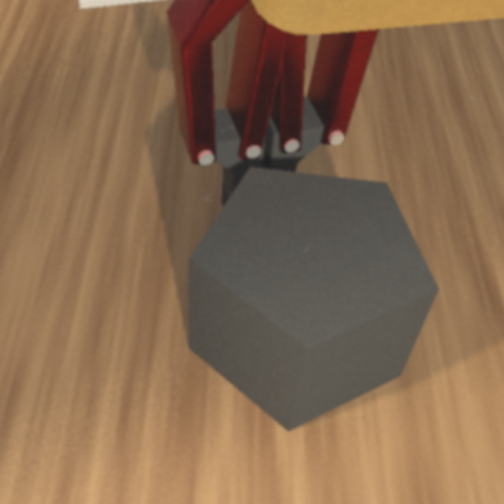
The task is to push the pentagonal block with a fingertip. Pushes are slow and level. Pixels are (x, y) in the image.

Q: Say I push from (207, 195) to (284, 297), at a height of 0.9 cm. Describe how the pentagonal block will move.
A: It slides along with almost no turn.
